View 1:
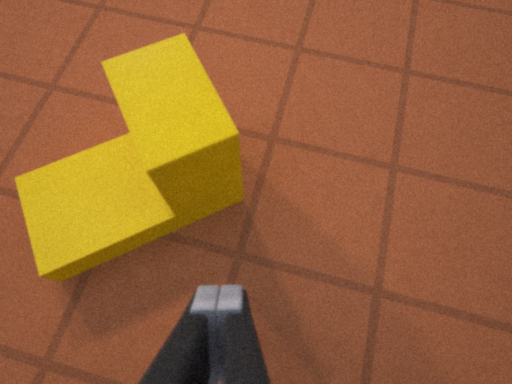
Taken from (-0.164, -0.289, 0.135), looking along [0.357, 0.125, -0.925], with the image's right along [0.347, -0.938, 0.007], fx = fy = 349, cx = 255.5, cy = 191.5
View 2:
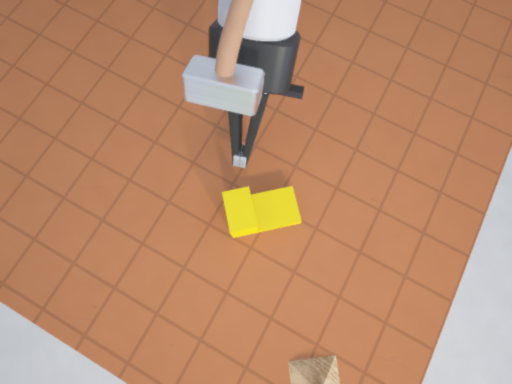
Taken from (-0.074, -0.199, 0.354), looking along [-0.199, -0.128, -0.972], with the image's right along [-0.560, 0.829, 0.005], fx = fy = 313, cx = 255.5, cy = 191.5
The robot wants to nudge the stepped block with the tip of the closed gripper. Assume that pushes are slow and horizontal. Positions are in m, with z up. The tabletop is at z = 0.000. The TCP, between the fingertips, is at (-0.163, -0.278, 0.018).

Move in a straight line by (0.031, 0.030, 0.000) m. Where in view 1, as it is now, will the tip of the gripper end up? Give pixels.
(175, 202)

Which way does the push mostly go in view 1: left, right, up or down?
up

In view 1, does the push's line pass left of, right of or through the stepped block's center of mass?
Through it

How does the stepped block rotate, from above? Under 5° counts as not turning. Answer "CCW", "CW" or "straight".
straight

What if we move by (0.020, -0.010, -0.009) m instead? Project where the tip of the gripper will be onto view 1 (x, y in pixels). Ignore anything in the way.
(271, 274)

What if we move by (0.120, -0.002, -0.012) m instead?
(324, 68)

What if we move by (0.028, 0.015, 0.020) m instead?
(206, 203)

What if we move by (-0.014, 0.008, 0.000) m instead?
(181, 354)

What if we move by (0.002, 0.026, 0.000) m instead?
(151, 283)
